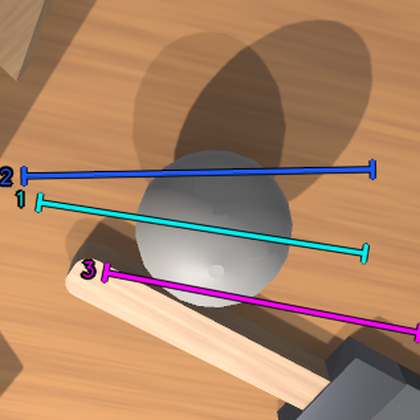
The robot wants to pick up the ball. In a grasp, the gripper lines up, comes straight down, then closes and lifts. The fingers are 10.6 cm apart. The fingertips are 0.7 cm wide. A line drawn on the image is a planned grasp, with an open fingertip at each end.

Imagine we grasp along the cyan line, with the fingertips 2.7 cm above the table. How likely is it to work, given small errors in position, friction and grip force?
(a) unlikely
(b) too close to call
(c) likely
c
